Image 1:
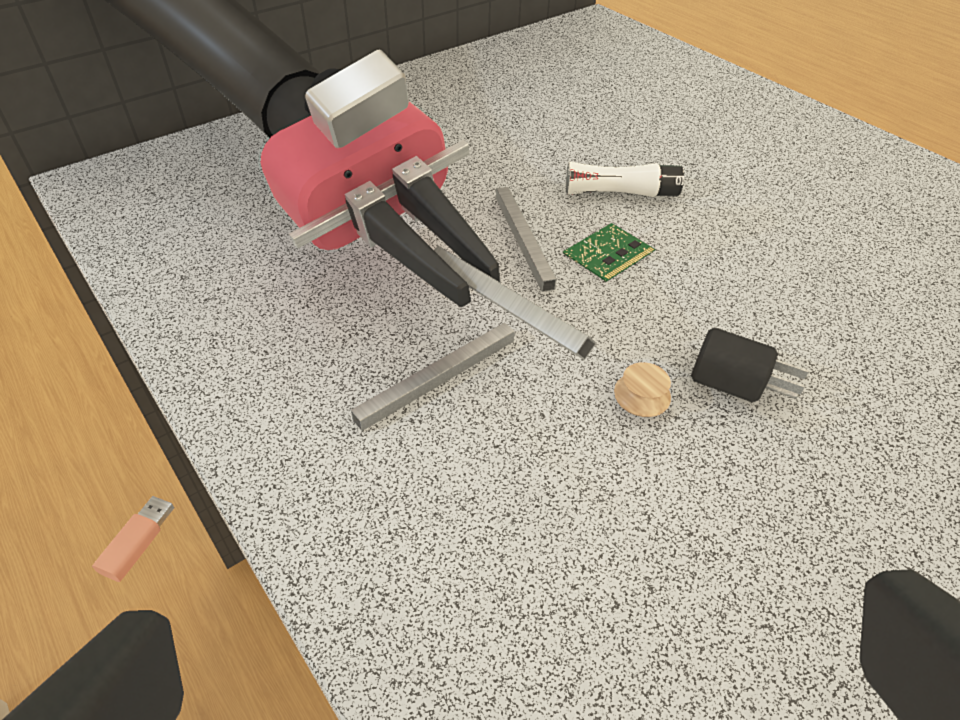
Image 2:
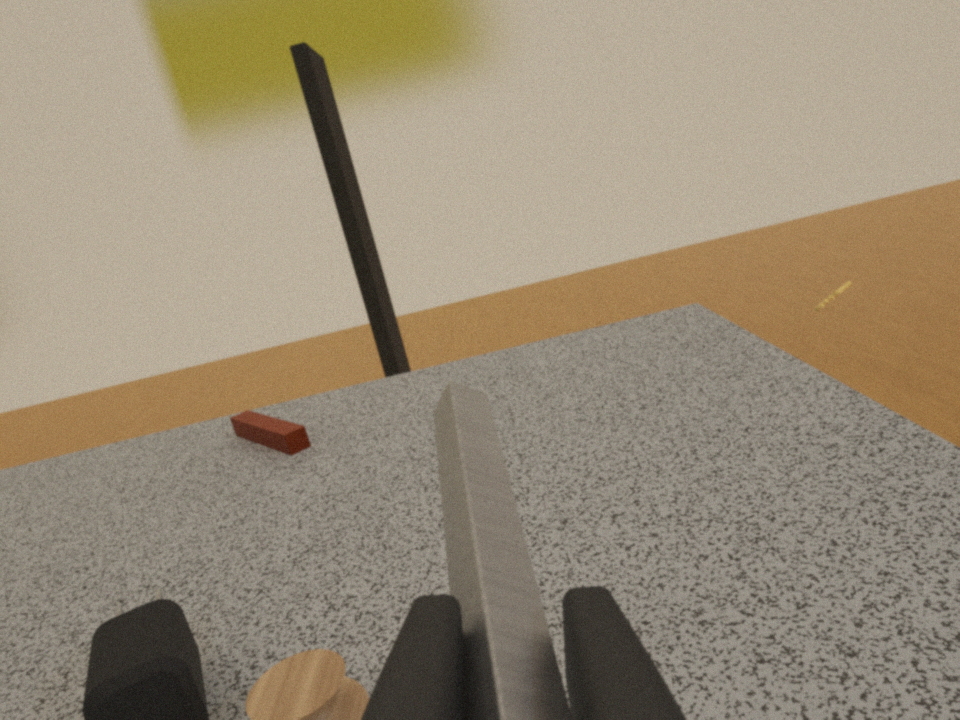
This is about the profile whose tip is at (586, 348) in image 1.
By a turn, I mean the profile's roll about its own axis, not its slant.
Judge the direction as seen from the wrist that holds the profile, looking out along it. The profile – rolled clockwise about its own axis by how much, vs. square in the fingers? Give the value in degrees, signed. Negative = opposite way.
29
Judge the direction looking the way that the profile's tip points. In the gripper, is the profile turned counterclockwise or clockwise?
clockwise
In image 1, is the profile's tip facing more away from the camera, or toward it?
toward
